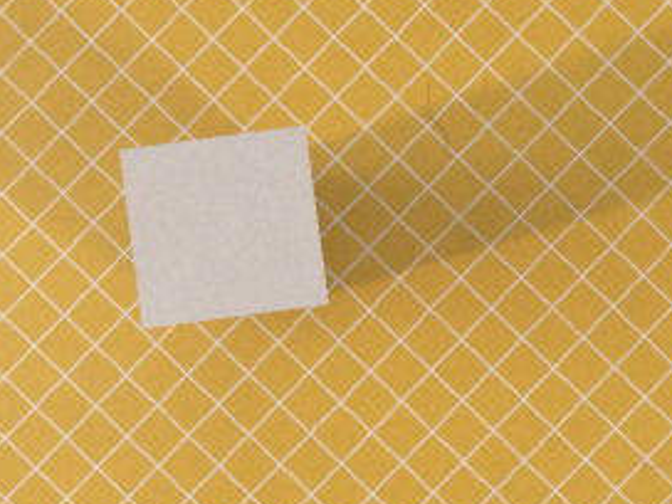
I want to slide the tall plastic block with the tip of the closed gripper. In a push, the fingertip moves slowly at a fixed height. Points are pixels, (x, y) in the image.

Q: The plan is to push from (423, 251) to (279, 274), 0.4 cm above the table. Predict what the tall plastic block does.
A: It slides, and turns clockwise by about 25° (seen from above).
